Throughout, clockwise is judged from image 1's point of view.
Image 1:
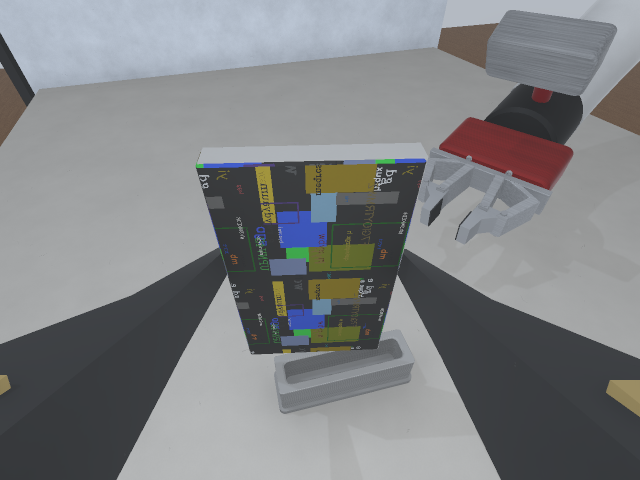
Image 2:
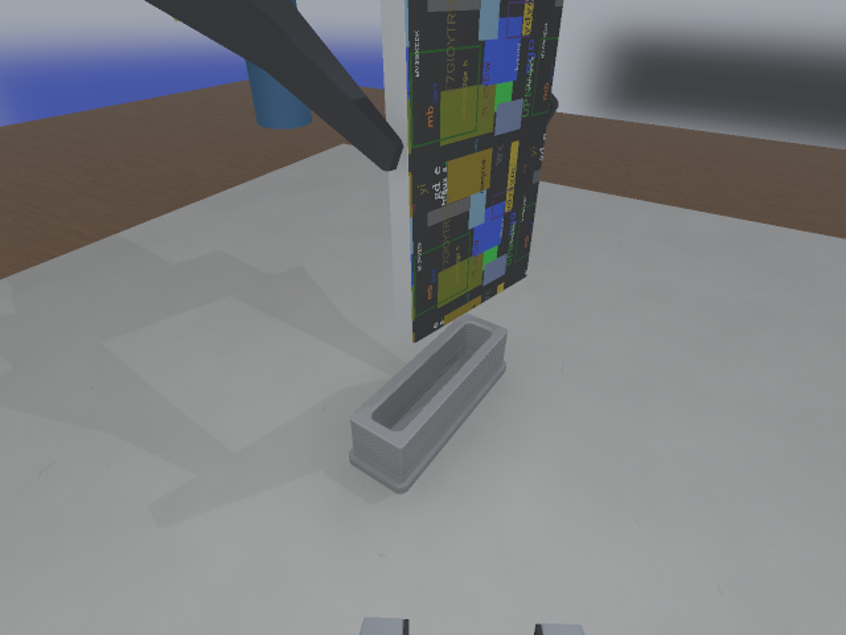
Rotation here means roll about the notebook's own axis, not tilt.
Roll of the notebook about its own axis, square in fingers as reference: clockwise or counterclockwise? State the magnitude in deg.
3 degrees counterclockwise
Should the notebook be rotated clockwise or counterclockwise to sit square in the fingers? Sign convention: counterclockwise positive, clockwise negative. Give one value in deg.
-3
